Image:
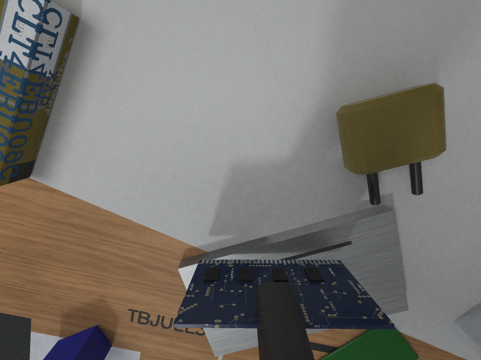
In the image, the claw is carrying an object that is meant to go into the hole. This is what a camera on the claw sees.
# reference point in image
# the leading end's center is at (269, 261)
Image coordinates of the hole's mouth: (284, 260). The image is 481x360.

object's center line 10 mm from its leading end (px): (271, 271)
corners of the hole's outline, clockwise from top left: (220, 275), (349, 240), (350, 244), (222, 278)
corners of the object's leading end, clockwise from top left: (202, 259), (336, 259), (336, 262), (202, 262)
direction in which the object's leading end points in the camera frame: [0.02, -0.13, 0.99]
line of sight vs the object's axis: 26°
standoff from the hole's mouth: 3.7 mm
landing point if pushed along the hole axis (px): (268, 256)
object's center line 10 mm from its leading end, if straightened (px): (271, 274)
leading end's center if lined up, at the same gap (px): (286, 264)

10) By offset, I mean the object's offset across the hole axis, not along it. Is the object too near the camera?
Yes

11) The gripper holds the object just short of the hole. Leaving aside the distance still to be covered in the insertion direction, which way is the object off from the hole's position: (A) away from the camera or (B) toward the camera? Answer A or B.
B

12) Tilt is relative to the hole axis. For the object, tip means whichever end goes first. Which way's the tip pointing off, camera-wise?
Away from the camera.

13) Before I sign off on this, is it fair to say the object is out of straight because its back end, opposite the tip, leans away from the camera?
No

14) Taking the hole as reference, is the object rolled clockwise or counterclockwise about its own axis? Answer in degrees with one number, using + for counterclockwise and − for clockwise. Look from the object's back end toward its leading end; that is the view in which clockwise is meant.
-16

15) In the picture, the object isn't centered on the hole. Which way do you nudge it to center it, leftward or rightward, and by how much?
Rightward, 7.4 mm

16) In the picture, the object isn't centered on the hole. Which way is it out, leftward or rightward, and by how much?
Leftward, 7.4 mm
